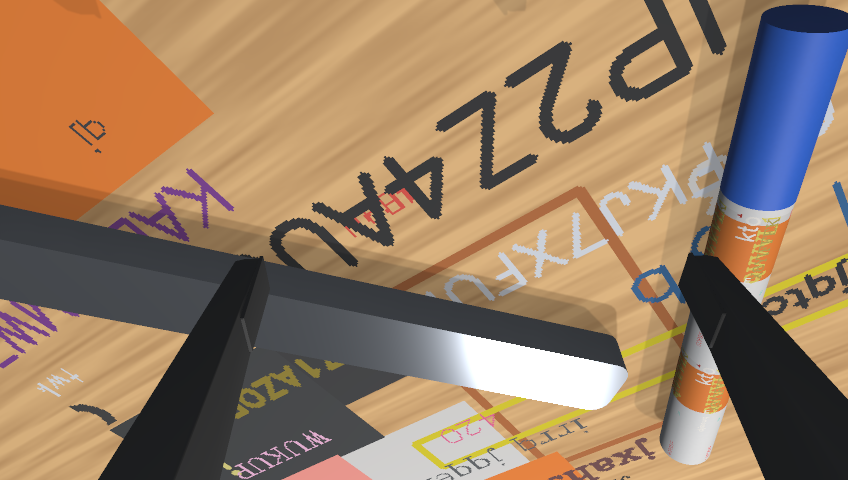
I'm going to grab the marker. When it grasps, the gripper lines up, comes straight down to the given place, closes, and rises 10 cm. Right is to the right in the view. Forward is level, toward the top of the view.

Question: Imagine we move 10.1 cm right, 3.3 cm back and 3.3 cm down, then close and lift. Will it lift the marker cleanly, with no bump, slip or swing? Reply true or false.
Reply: true
